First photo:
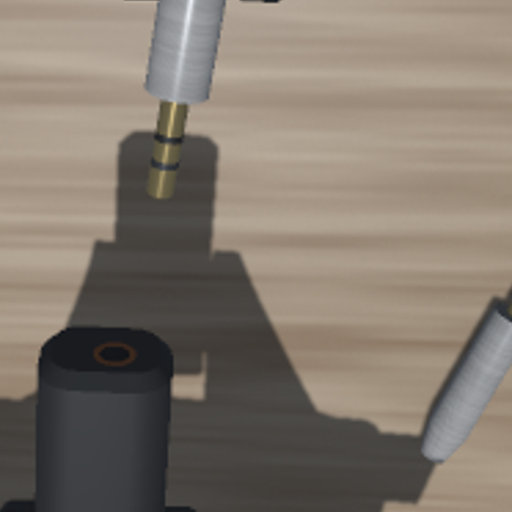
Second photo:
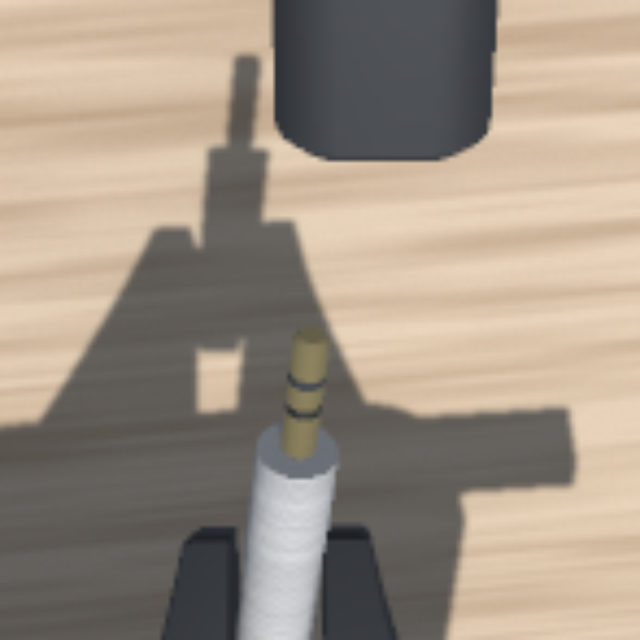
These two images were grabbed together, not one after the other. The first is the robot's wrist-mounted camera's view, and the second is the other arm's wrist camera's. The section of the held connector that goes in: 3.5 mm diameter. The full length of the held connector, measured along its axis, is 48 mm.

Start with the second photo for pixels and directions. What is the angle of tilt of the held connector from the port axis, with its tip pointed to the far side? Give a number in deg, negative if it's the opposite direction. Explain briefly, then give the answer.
Tip at (312, 335)
30 mm back along its center line: (282, 568)
If it were straight, that would be at (313, 560)
The difference has a component of 9.7 px to the near side
At about 7.83 px/mm, that's 9.7 / 7.83 = 1.2 mm
Its tail end leans asin(1.2 / 30) = 2° that way, so its tip points to the far side
=> 2
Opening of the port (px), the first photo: (114, 354)
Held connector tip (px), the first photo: (159, 195)
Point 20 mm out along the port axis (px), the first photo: (120, 215)
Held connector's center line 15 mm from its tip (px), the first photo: (178, 83)
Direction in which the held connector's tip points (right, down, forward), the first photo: [-0.15, 0.93, 0.34]
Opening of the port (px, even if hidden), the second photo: (367, 131)
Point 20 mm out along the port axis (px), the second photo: (364, 314)
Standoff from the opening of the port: 22.8 mm
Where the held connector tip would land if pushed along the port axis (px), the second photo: (311, 128)
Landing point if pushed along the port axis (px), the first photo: (150, 354)
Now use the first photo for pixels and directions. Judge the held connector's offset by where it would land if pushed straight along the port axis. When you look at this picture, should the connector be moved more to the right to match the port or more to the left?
left
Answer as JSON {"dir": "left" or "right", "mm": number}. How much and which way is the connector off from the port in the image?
{"dir": "right", "mm": 4.7}
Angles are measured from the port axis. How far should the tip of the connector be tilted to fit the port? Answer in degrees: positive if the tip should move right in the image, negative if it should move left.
+6°
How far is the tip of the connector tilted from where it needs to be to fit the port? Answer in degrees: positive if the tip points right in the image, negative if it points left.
-6°
